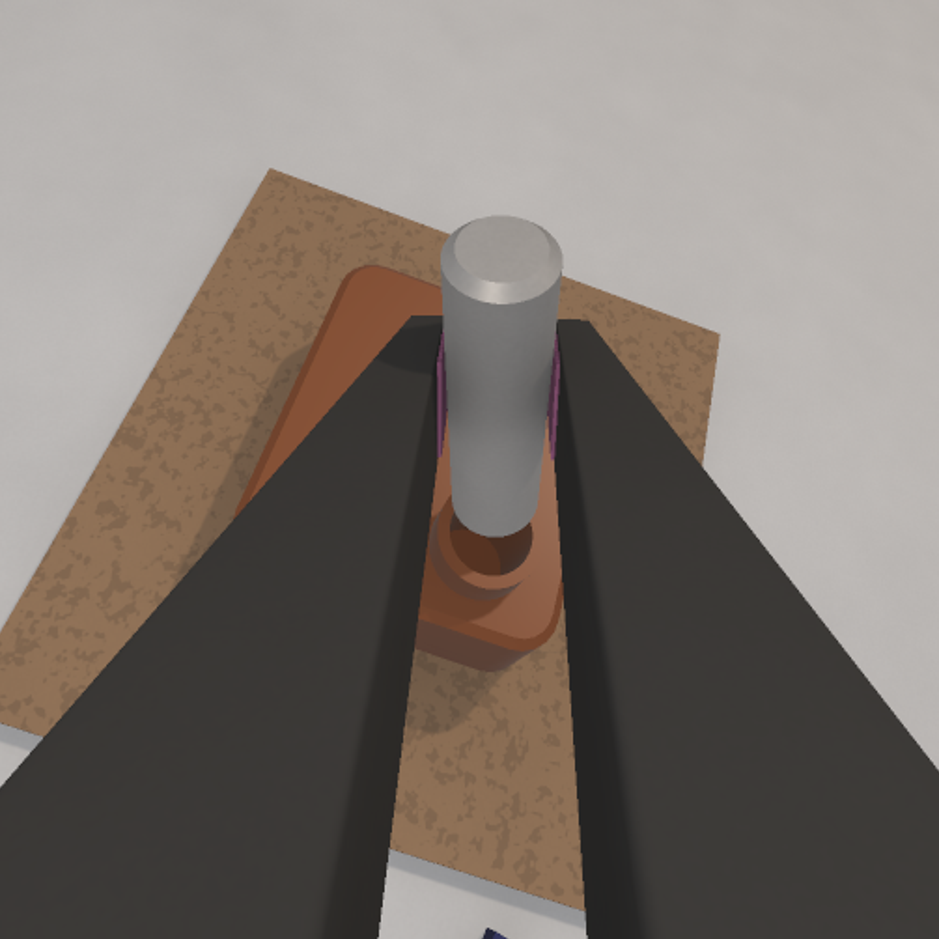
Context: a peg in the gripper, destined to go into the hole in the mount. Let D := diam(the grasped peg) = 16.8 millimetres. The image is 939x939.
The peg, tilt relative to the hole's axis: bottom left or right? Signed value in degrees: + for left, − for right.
-12
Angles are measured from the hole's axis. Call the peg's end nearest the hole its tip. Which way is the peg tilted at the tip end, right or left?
Right
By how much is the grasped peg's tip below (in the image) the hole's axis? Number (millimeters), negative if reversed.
-4.2
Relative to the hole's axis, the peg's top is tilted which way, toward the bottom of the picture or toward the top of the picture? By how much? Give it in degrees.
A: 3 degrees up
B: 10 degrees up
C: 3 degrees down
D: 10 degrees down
B
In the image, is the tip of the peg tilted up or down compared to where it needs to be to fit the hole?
down
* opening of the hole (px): [491, 532]
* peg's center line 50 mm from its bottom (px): [499, 342]
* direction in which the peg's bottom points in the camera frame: [-0.02, 0.67, 0.74]
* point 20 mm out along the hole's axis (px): [516, 500]
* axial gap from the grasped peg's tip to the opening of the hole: 6.4 mm
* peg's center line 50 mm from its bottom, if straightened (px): [572, 395]
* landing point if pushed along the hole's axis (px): [487, 511]
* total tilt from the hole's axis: 16 degrees
